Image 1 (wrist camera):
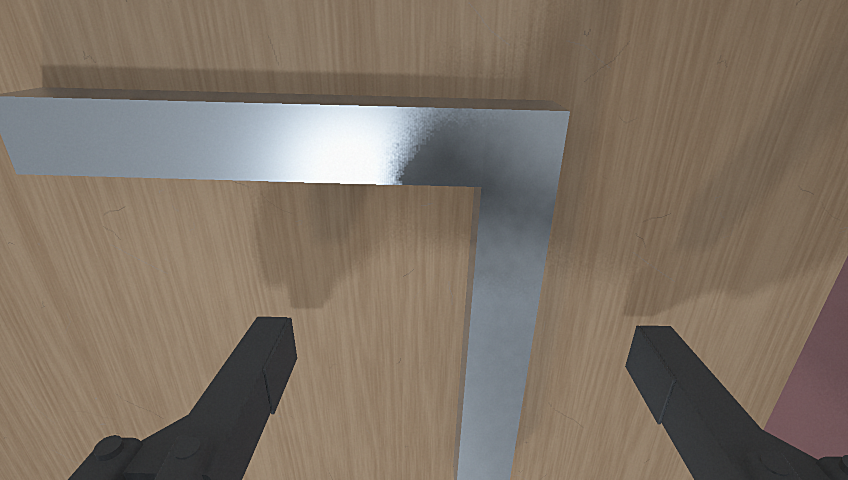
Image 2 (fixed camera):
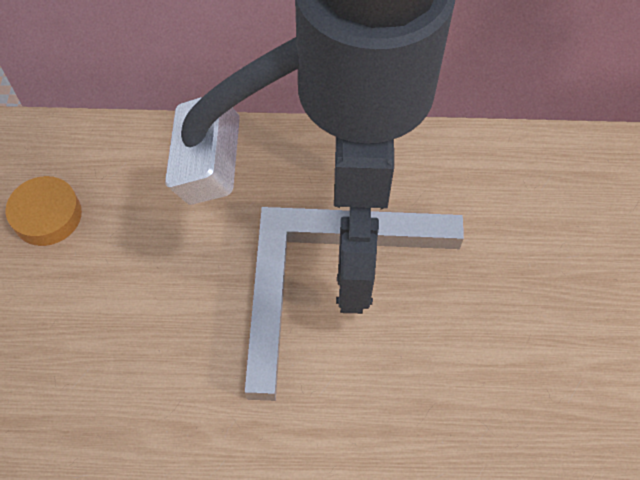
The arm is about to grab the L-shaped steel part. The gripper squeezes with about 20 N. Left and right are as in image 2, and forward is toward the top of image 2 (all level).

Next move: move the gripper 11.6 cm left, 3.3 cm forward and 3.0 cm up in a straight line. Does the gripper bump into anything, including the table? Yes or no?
No
